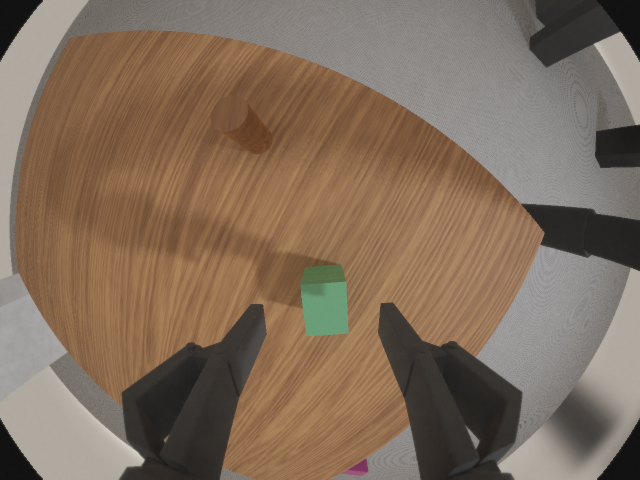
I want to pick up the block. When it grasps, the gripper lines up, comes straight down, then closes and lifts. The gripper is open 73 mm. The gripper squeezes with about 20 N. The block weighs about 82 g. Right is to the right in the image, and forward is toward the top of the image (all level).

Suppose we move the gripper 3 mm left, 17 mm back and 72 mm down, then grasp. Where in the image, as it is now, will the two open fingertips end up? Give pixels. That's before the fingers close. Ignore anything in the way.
(281, 299) and (357, 299)

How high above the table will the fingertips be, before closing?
23 mm

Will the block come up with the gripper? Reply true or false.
true

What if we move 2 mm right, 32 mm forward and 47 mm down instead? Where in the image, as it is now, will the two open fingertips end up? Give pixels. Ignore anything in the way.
(278, 255) and (370, 254)

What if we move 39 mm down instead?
(276, 297) and (368, 296)

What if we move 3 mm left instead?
(260, 319) and (374, 319)

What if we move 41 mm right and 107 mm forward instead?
(329, 142) and (446, 150)

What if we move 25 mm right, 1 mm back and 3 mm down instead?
(304, 321) and (413, 316)

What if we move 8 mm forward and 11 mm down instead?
(267, 302) and (376, 301)

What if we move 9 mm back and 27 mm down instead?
(274, 312) and (370, 311)
